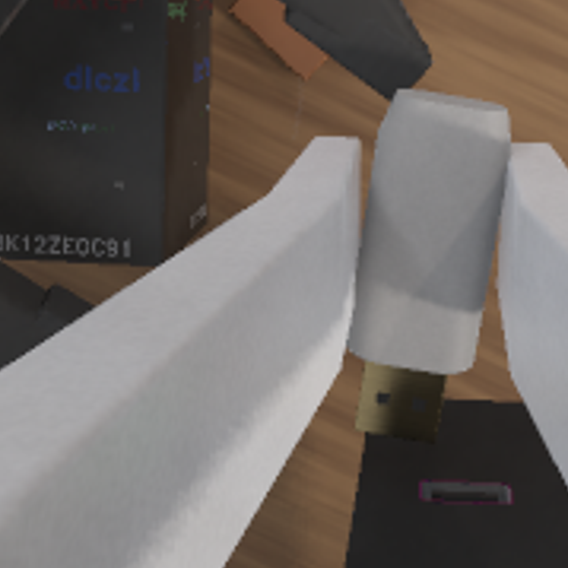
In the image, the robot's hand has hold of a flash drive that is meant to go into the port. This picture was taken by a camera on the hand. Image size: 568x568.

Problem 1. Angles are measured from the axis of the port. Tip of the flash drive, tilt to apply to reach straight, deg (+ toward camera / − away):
3°
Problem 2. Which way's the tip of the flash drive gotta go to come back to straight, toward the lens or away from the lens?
Toward
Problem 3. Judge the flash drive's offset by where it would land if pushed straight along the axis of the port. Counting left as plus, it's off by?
10.5 mm
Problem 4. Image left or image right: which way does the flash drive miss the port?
Image left
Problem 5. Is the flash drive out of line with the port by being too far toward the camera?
No
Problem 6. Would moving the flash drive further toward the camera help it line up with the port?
Yes
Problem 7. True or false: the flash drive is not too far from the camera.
False
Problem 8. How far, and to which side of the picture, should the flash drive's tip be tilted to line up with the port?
8° to the right
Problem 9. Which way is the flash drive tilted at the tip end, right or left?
Left
